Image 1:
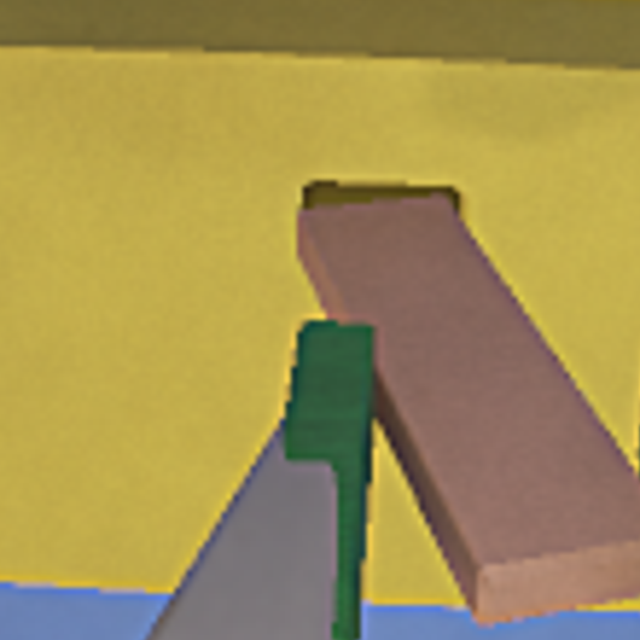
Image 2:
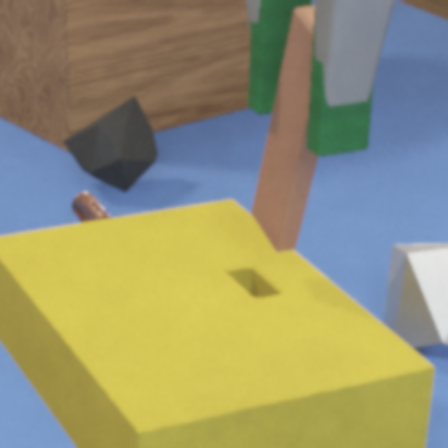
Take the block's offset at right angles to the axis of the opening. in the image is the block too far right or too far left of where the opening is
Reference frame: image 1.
too far left

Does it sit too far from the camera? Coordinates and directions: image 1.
No.

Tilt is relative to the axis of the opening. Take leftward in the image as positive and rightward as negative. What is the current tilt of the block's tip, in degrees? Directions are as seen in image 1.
18°
